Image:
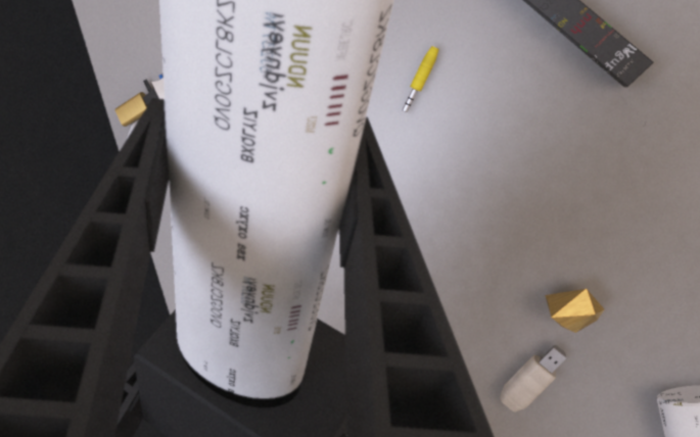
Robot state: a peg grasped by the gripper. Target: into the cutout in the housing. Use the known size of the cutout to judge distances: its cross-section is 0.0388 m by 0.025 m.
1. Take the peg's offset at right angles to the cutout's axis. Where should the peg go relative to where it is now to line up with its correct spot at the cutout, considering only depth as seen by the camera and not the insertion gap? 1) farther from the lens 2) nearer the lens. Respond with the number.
1

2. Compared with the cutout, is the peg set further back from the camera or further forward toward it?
Further forward

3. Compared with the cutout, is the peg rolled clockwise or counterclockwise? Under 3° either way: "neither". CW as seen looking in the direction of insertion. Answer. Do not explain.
Counterclockwise

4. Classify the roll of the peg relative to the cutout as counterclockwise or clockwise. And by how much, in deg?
Counterclockwise, 6°

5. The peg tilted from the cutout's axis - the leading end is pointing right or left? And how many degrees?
0°

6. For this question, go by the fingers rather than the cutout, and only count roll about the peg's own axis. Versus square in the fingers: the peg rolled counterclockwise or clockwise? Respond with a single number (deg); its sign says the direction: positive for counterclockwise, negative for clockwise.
-24

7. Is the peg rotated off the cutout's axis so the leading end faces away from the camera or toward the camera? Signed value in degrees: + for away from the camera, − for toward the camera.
0

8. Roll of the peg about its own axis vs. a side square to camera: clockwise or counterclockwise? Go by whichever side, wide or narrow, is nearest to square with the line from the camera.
Clockwise

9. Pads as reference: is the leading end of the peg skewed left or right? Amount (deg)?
0°
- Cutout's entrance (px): (239, 356)
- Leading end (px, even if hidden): (239, 352)
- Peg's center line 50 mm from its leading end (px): (249, 243)
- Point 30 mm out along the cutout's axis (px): (244, 298)
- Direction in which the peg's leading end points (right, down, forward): [-0.08, 0.67, 0.74]
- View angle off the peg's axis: 28°

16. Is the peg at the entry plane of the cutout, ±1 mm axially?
No
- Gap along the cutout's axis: 3.7 mm
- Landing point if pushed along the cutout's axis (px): (239, 358)
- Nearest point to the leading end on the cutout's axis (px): (239, 350)
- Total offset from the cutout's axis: 0.8 mm
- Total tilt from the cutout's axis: 0°
